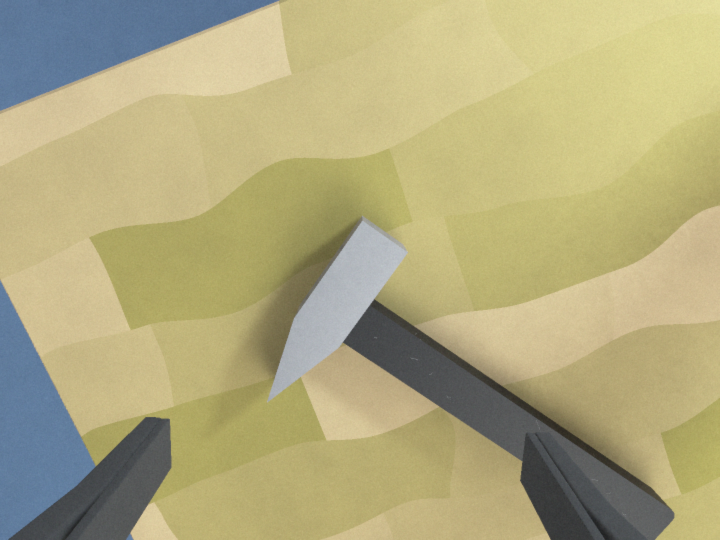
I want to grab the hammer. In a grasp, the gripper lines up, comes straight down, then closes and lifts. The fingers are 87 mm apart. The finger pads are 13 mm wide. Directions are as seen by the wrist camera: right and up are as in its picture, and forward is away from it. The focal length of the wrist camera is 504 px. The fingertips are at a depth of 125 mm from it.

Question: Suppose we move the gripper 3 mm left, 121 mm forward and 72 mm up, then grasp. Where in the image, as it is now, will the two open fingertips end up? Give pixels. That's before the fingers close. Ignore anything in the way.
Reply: [258, 210] and [437, 218]

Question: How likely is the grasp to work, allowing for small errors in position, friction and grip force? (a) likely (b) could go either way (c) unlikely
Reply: c
